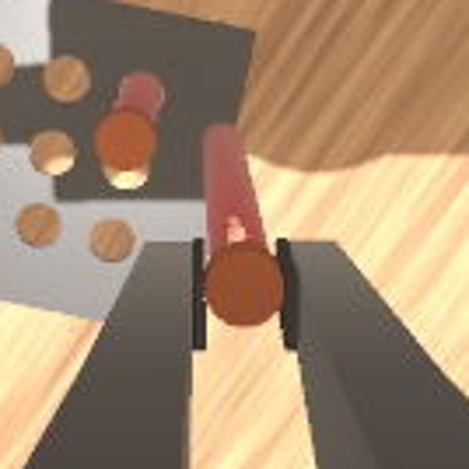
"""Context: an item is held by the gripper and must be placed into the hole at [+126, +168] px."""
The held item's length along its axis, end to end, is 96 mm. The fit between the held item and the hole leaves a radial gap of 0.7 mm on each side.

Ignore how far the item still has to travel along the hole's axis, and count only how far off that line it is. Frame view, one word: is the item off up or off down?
up
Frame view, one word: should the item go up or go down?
down
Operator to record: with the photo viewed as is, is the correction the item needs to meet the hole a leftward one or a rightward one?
Leftward
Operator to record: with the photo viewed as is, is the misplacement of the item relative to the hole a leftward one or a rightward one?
Rightward
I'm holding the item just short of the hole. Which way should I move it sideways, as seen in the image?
Left.
